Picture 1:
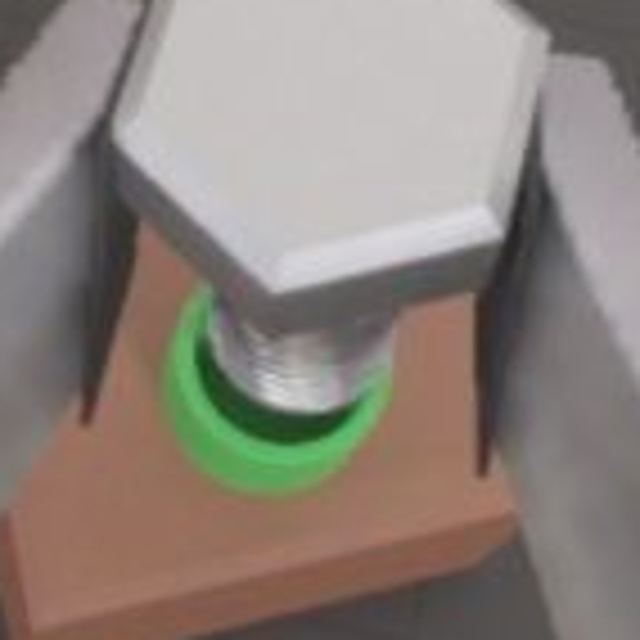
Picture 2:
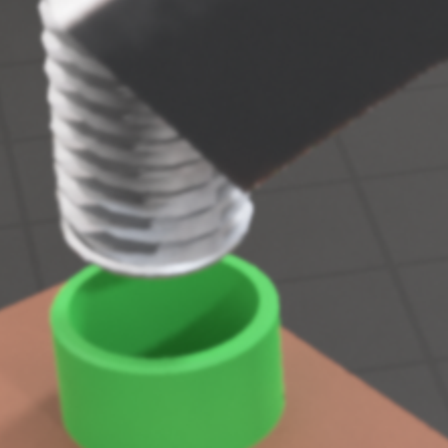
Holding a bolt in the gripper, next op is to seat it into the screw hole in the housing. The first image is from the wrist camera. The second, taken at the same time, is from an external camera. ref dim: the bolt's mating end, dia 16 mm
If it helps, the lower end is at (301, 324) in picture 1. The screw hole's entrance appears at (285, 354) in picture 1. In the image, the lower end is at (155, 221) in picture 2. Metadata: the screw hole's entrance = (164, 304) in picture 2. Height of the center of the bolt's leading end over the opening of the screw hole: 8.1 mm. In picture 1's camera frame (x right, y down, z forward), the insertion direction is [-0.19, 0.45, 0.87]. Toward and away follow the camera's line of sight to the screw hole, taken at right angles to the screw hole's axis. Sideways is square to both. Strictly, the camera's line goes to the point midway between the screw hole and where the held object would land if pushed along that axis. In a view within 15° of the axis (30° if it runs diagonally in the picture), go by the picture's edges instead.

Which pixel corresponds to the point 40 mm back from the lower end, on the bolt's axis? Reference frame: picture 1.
(329, 118)
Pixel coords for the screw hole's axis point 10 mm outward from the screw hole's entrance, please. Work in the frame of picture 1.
(305, 317)
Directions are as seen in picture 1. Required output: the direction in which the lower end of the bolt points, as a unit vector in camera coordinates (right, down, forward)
[-0.05, 0.47, 0.88]
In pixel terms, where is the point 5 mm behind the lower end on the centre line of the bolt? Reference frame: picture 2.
(153, 172)
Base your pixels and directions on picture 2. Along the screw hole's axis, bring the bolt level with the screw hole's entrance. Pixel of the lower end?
(163, 304)
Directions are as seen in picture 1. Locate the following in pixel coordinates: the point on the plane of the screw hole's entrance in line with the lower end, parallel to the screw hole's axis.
(285, 354)
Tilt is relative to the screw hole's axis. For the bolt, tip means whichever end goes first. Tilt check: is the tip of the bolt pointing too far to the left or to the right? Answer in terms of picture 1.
right
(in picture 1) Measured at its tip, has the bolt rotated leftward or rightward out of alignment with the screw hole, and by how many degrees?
Rightward, 7°
